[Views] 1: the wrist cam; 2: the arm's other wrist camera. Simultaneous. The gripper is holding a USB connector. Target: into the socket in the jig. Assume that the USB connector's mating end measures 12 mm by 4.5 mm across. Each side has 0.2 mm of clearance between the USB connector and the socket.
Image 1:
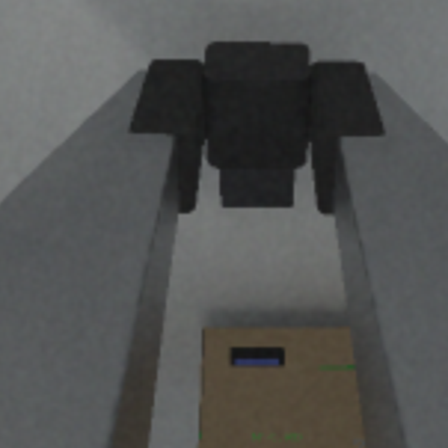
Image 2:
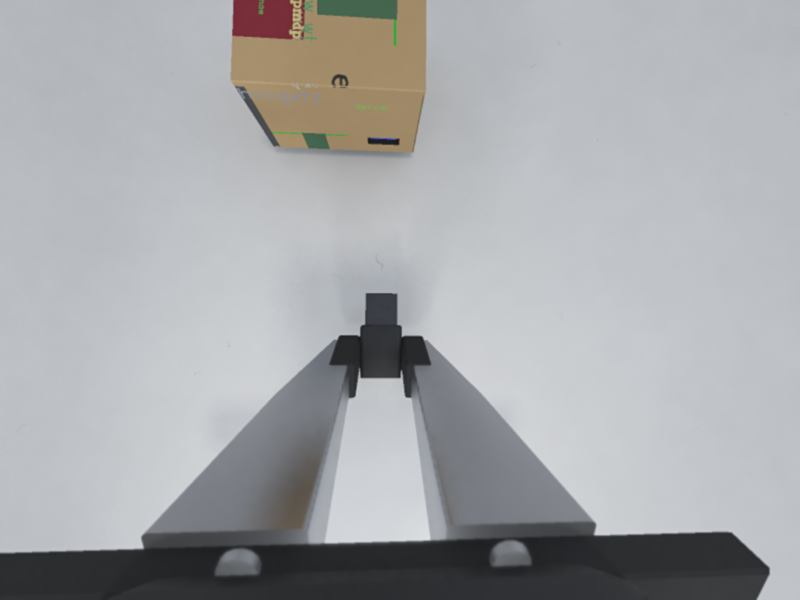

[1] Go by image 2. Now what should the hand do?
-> It's lined up and straight, so guide it straight in.
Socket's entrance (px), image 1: [257, 356]
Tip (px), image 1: [257, 197]
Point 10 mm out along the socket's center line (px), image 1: [257, 336]
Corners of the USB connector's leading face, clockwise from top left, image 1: [221, 187], [292, 187], [293, 208], [220, 207]
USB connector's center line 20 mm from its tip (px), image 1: [257, 115]
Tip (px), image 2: [381, 293]
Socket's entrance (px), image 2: [383, 141]
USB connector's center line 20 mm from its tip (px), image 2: [381, 346]
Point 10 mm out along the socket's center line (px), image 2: [383, 166]
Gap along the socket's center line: 5.9 cm
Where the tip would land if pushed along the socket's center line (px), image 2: [383, 141]
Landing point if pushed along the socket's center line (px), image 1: [257, 357]
